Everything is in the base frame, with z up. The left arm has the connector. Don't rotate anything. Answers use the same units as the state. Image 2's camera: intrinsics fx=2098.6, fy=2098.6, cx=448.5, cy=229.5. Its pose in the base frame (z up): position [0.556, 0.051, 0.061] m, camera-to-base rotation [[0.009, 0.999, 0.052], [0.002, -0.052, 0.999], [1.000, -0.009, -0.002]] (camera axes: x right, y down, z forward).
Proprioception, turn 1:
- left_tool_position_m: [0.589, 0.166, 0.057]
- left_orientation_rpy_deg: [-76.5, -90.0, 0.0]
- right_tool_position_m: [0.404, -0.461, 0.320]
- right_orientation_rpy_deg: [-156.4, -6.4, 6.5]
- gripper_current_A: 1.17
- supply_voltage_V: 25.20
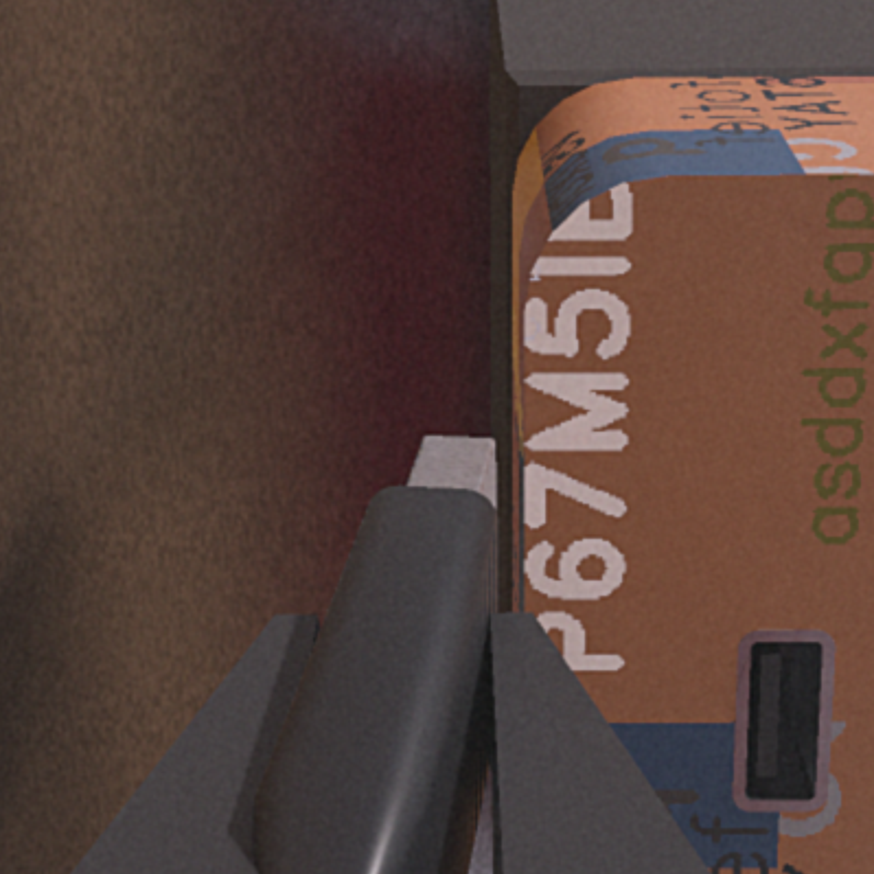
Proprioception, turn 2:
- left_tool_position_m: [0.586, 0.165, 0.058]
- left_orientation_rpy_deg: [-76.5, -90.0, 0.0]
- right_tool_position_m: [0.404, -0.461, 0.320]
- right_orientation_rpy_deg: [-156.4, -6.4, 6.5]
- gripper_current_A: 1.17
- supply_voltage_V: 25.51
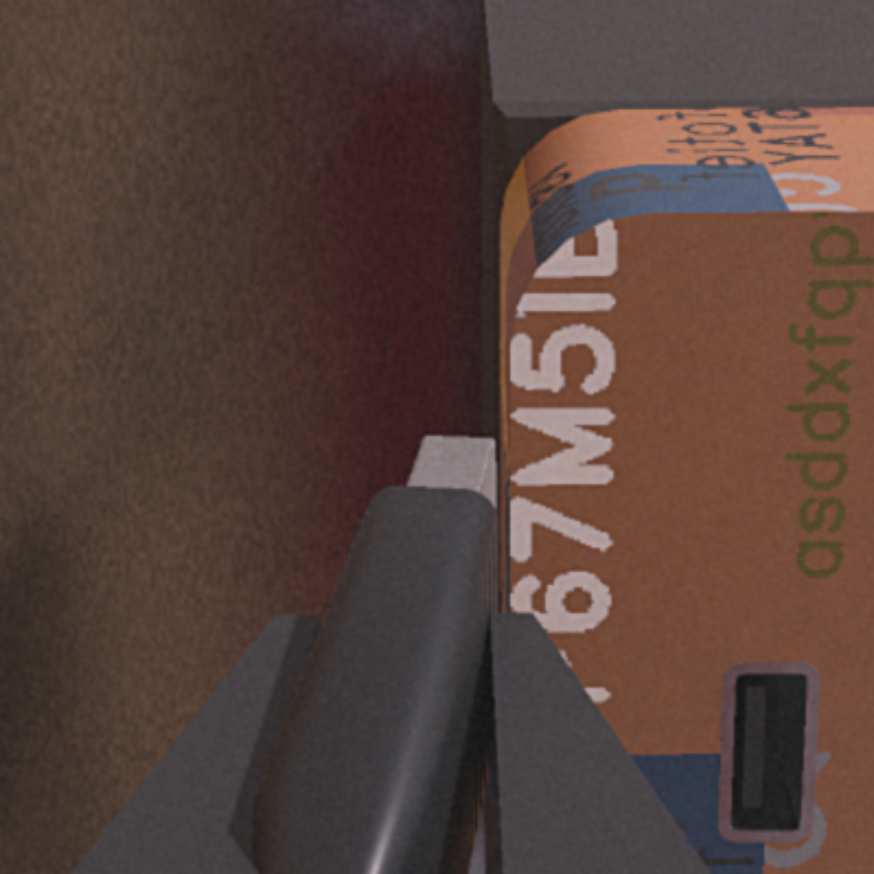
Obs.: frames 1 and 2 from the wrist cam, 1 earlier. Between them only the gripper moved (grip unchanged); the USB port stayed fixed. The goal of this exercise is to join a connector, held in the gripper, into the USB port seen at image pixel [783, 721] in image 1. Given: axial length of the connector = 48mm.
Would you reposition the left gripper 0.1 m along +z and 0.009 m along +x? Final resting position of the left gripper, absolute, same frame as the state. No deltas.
[0.595, 0.165, 0.158]

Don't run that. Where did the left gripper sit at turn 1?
[0.589, 0.166, 0.057]
